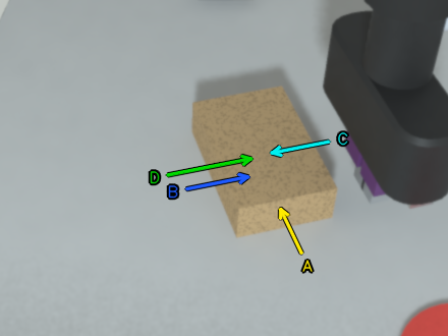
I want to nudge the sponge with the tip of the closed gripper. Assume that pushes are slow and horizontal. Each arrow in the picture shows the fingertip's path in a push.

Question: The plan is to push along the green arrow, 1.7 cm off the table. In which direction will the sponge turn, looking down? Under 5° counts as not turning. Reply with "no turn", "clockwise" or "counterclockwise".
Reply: no turn

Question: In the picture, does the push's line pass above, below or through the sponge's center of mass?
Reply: Through it

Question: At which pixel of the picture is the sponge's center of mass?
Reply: (260, 158)

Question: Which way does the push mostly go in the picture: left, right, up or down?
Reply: right

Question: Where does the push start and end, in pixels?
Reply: From (167, 175) to (250, 158)
